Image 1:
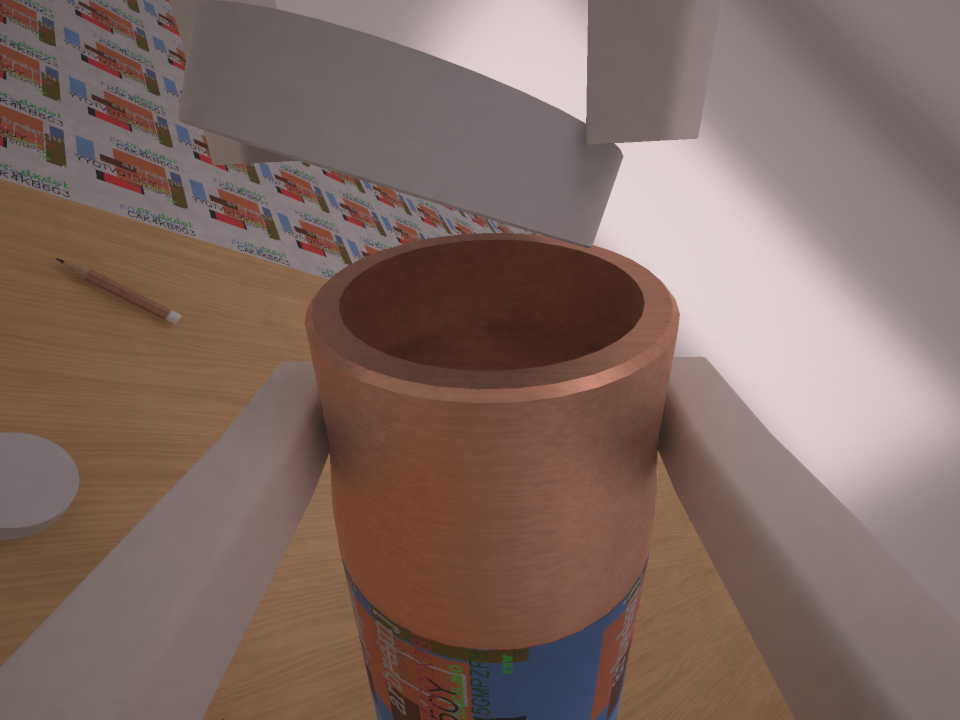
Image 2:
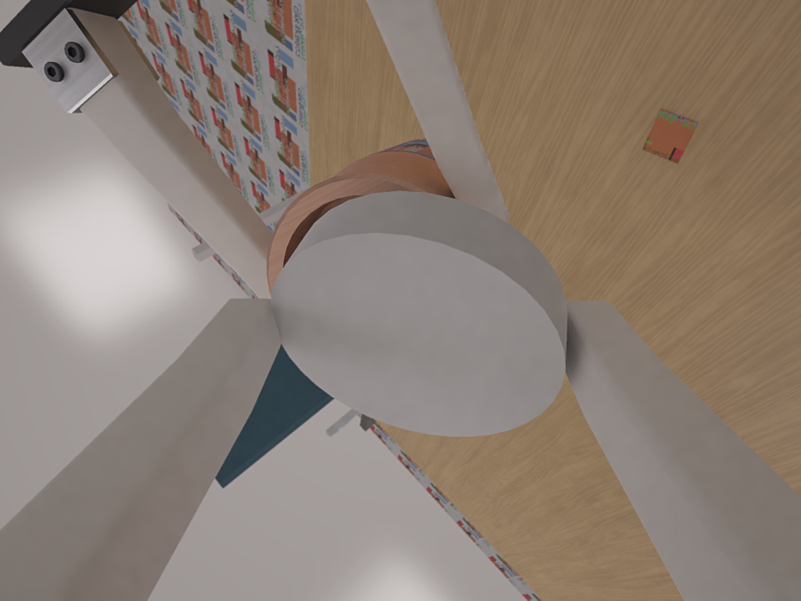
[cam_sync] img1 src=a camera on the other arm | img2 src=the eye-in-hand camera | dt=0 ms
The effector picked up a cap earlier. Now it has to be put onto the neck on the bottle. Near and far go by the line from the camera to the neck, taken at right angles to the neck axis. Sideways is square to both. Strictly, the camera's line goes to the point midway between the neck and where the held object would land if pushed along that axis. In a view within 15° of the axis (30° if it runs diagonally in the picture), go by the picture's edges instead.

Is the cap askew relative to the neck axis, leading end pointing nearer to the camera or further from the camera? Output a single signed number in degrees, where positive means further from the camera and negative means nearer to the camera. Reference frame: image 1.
-15
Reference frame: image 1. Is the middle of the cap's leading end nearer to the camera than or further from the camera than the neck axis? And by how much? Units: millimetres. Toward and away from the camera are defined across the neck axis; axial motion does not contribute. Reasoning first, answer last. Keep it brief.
Image 1: leading end at (400, 188), neck at (490, 290)
Image 2: leading end at (423, 309), neck at (367, 285)
Let g be the gap along the axis, d the offset away from image 1's camera, and s the offset to the right in image 1
s ≈ -12.0 mm
In image 1 it looks 14.6 mm out along the axis: 0.91 g + 0.41 d + 0.03 s = 14.6
In image 2 it looks 12.6 mm across the axis (right is positive): 0.94 d - 0.35 s = 12.6
Solving: g = 12.4 mm, d = 8.9 mm
Final answer: Further, 8.9 mm
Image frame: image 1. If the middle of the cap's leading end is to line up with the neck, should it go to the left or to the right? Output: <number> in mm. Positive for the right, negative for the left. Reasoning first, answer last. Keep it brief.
Leading end at (400, 188), neck at (490, 290)
Gap along the axis ≈ 12.5 mm
Pushed straight on, it lands at (408, 270)
Its miss has a component of 81.3 px to the left
Scale that way ≈ 6.75 px/mm
Offset = 81.3 / 6.75 = 12.0 mm
Final answer: +12.0
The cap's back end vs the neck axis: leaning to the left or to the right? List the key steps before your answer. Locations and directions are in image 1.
Leading end at (400, 188)
10 mm back along its center line: (418, 116)
If it were straight, that would be at (393, 113)
The difference has a component of 24.1 px to the right
At about 7.37 px/mm, that's 24.1 / 7.37 = 3.3 mm
Its back end leans asin(3.3 / 10) = 19° that way, so its leading end points to the left
Final answer: Right
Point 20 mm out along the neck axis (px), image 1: (488, 142)
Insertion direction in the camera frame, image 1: [0.02, 0.85, 0.52]
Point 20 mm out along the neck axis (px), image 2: (344, 318)
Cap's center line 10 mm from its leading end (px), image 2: (411, 345)
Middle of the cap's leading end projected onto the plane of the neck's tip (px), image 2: (430, 289)
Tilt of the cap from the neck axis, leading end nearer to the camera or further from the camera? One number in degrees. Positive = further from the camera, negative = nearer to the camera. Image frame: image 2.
-24
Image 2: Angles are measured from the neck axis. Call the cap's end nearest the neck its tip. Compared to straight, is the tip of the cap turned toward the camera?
Yes
